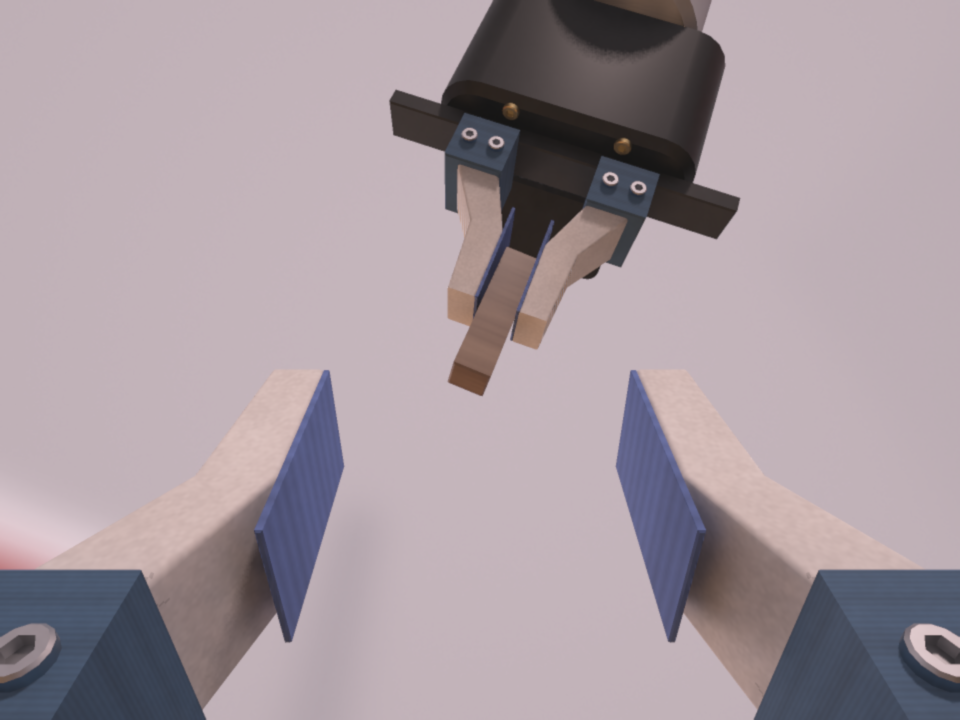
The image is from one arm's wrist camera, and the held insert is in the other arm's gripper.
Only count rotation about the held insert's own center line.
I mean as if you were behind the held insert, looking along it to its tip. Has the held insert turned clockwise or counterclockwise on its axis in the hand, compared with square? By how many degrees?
counterclockwise, 5°
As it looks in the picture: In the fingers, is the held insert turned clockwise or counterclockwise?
clockwise
